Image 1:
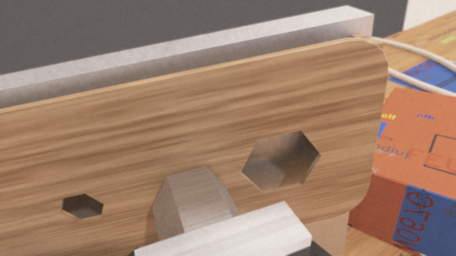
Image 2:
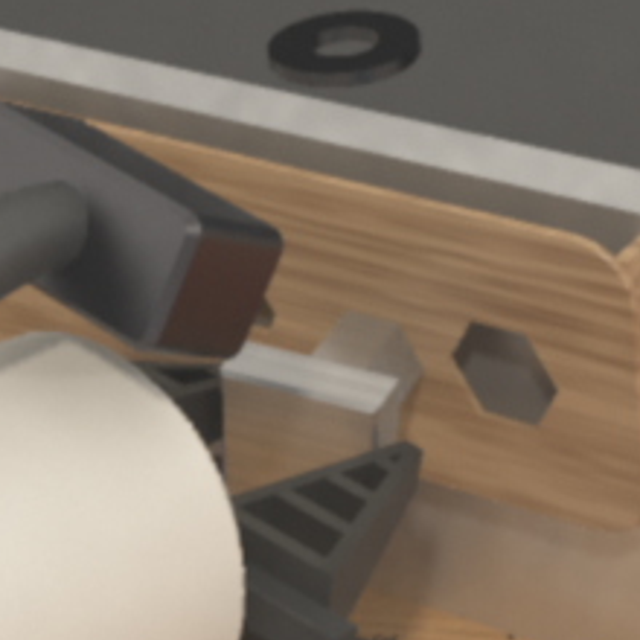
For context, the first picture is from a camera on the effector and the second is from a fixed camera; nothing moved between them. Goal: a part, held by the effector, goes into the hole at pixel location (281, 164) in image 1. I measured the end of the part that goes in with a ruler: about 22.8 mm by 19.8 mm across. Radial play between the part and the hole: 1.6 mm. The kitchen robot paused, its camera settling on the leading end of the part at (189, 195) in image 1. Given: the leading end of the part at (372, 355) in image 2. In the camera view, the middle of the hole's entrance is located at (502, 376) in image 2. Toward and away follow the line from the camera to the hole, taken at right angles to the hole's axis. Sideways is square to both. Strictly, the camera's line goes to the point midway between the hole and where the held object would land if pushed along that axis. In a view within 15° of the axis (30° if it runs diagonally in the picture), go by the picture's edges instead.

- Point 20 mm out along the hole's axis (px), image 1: (305, 214)
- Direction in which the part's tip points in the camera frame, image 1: [-0.37, -0.47, 0.81]

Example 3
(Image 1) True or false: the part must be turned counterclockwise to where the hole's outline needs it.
True
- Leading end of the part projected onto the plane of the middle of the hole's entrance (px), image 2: (379, 349)

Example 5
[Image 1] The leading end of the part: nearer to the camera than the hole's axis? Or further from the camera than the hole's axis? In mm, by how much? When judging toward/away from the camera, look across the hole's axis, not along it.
Further, 0.4 mm
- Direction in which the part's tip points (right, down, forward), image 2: [0.25, -0.53, 0.81]
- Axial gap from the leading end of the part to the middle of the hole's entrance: 2.5 mm
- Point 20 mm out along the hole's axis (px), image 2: (446, 427)
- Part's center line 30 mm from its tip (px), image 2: (313, 436)
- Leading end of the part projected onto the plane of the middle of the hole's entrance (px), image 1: (189, 189)

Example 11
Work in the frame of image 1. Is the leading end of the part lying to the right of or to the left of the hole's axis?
Left

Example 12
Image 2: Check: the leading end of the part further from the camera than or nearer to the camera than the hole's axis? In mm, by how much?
Further, 22.1 mm

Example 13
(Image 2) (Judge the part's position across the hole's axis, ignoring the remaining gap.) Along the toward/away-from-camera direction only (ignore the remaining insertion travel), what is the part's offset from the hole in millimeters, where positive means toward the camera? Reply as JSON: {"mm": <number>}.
{"mm": -22.1}
